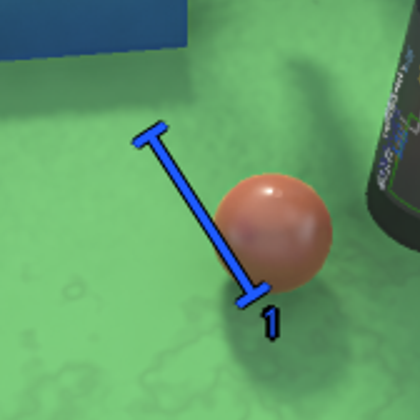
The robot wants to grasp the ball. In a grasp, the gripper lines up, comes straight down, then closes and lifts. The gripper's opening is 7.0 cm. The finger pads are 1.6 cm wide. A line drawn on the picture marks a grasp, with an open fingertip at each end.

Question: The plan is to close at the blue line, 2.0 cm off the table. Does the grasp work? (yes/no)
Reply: no
